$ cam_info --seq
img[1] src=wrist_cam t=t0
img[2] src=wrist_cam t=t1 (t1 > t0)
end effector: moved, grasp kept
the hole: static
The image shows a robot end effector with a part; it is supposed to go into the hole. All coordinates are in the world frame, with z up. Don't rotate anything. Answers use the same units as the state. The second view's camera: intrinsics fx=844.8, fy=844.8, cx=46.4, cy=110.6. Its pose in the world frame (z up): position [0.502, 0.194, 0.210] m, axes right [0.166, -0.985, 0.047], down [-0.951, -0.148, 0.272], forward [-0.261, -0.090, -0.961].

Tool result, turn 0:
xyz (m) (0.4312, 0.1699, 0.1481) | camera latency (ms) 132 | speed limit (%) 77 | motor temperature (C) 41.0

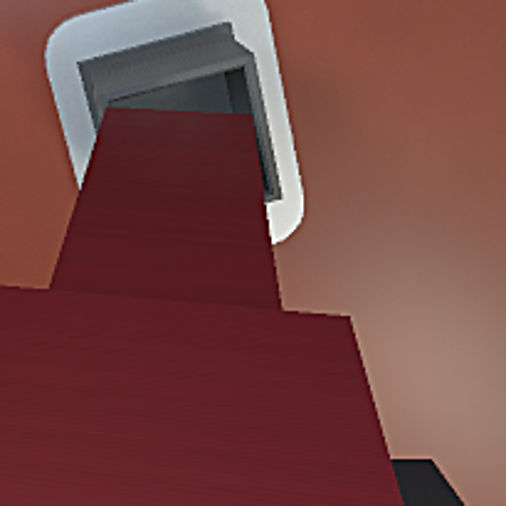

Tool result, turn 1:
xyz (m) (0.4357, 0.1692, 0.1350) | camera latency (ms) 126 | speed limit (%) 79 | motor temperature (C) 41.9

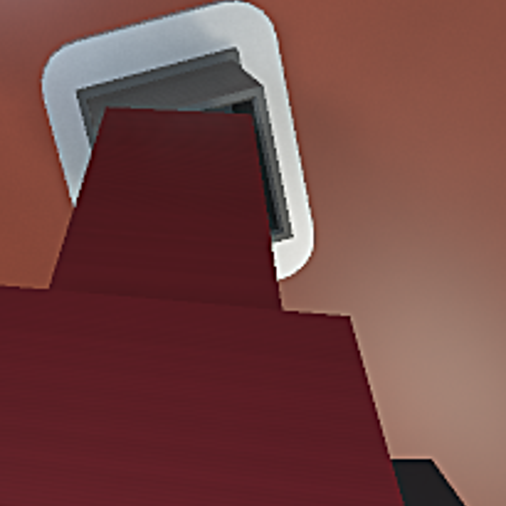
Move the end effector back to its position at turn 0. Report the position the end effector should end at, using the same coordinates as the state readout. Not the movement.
(0.4312, 0.1699, 0.1481)

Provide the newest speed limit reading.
79%
